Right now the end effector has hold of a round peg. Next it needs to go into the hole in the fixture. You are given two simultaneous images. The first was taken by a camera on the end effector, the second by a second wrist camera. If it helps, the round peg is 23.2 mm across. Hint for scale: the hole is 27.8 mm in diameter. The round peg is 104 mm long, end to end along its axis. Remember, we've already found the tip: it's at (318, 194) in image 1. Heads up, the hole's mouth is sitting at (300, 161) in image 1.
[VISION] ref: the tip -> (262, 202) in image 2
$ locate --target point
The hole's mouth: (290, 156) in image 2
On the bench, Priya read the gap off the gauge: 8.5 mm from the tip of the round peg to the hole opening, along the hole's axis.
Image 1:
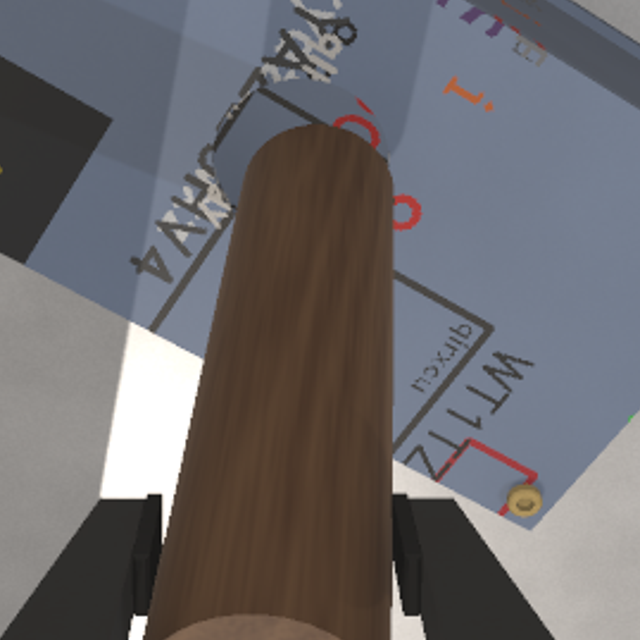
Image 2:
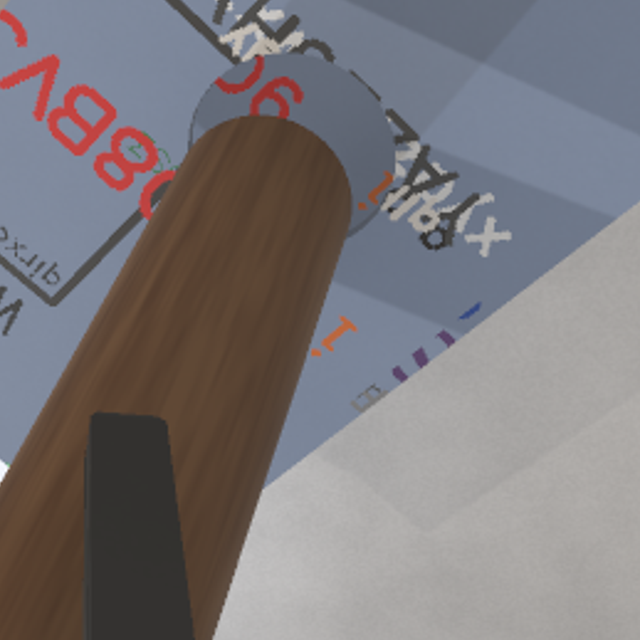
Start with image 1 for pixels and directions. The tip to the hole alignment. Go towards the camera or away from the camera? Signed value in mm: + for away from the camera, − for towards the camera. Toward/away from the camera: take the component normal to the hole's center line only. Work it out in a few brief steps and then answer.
Image 1: tip at (318, 194), hole at (300, 161)
Image 2: tip at (262, 202), hole at (290, 156)
Let g be the gap along the axis, d the offset away from image 1's camera, and s the offset to the right in image 1
s ≈ 2.7 mm
In image 1 it looks 5.0 mm out along the axis: 0.42 g + 0.91 d - 0.01 s = 5.0
In image 2 it looks -1.0 mm across the axis (right is positive): -0.98 d + 0.19 s = -1.0
Solving: g = 8.6 mm, d = 1.5 mm
=> -1.5
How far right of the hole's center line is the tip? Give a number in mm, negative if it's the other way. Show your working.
Tip at (318, 194), hole at (300, 161)
Gap along the axis ≈ 8.5 mm
Pushed straight in, it lands at (317, 170)
Its miss has a component of 17.0 px right
Scale that way ≈ 6.35 px/mm
Offset = 17.0 / 6.35 = 2.7 mm
=> 2.7
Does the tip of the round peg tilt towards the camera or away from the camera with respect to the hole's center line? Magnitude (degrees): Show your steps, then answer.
If it were straight, the round peg would be seen about 26° from end-on
It's seen about 26° from end-on
Its tail end leans 26 - 26 = 0°
=> 0°
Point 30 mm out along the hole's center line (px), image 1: (300, 253)
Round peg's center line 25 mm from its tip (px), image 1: (309, 275)
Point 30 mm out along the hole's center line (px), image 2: (243, 272)
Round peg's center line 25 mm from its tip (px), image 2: (222, 293)
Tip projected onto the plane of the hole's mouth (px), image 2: (275, 172)
